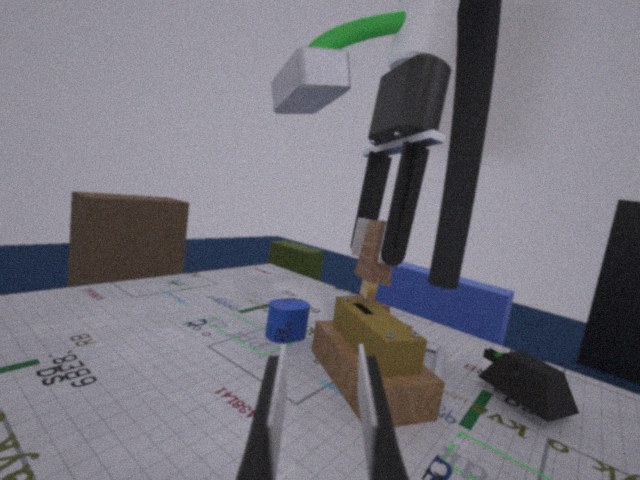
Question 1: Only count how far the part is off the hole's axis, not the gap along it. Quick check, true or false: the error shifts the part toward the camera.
False
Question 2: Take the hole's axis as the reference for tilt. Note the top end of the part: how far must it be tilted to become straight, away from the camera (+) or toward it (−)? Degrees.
-9°
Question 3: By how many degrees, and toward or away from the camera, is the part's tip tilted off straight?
9 degrees, toward the camera.
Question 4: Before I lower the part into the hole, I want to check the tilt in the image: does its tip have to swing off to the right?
Yes
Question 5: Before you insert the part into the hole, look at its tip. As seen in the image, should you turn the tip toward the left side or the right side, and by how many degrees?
The right side, 3 degrees
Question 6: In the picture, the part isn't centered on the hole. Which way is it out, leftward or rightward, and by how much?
Rightward, 1.3 mm
